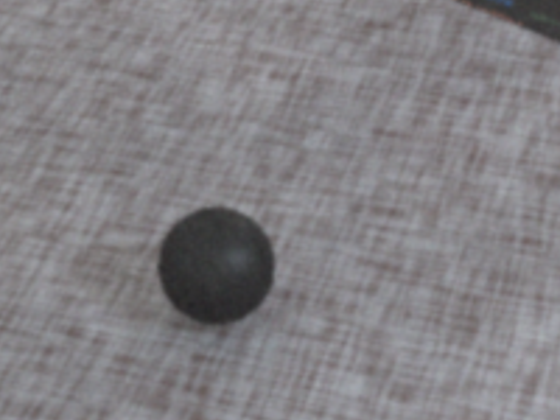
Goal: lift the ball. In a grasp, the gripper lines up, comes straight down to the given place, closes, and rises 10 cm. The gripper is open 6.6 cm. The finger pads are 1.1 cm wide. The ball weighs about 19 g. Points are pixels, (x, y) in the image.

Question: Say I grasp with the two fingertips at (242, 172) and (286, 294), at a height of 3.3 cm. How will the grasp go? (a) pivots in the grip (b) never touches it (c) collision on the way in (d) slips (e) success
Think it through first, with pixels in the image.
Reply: Way in: clear.
The fingers overlap it by 0.3 cm from their tips.
They meet a corner or a slope.
That's too steep for friction to hold.
Answer: d
